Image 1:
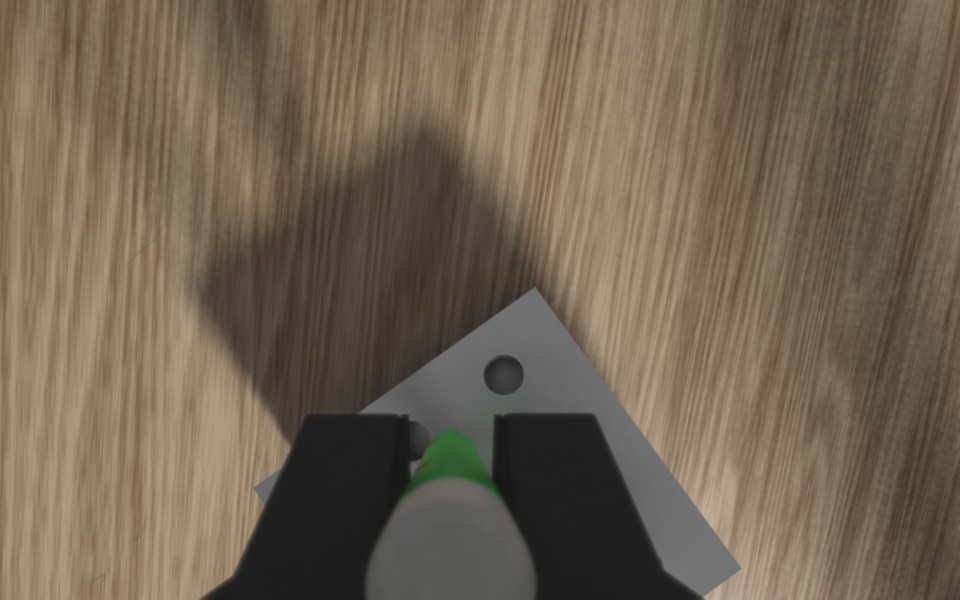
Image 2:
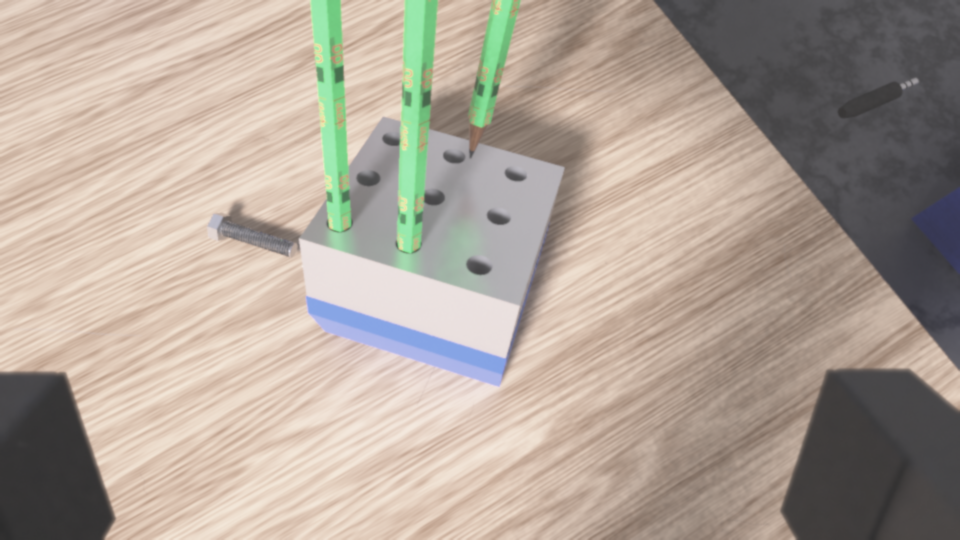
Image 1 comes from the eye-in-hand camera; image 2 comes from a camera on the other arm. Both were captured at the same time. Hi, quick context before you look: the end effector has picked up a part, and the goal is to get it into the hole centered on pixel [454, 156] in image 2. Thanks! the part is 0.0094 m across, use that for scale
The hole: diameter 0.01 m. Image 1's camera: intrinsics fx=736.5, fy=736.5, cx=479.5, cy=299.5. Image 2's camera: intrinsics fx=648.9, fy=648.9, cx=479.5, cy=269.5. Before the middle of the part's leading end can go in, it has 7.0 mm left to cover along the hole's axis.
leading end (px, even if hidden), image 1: (451, 444)
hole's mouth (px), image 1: (410, 441)
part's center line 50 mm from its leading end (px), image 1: (451, 461)
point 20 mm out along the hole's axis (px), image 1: (397, 446)
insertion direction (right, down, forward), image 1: [0.06, 0.13, 0.99]
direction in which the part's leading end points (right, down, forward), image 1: [-0.04, 0.14, 0.99]
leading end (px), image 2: (470, 157)
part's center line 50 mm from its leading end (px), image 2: (493, 58)
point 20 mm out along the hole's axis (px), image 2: (458, 118)
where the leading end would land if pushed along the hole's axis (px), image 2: (468, 170)
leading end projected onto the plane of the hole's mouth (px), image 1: (454, 442)
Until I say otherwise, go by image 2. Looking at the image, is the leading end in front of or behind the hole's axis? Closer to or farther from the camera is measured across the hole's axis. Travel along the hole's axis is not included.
in front
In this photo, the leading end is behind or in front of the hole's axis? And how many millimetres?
in front, 8.2 mm
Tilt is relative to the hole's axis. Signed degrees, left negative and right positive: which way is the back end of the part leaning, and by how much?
+3.7°
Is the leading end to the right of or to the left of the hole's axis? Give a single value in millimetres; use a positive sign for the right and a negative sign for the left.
7.0
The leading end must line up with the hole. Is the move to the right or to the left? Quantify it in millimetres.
left, 7.0 mm
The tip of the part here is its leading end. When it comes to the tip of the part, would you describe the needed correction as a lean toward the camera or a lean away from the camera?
Toward
